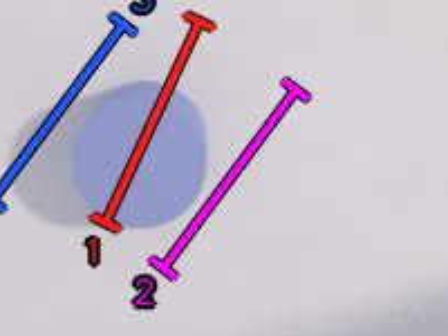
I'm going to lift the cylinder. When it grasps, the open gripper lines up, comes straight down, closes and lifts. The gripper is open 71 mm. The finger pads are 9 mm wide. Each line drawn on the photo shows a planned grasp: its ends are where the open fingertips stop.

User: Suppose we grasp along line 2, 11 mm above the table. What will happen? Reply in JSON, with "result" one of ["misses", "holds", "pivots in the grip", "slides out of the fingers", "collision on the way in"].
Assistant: {"result": "misses"}
